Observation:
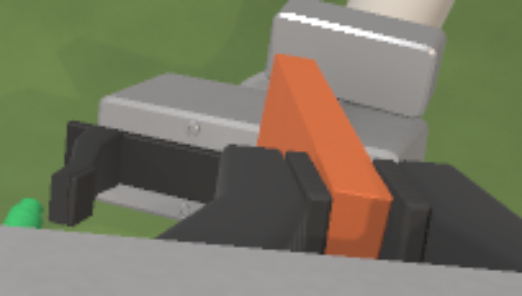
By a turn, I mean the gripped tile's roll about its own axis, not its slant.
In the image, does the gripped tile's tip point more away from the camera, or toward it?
away
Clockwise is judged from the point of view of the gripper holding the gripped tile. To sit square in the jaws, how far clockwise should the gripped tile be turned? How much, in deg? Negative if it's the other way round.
-4
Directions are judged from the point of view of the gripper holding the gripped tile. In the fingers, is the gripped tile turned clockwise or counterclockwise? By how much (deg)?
clockwise, 4 degrees
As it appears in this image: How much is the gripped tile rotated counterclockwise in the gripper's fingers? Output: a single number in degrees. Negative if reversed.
-4
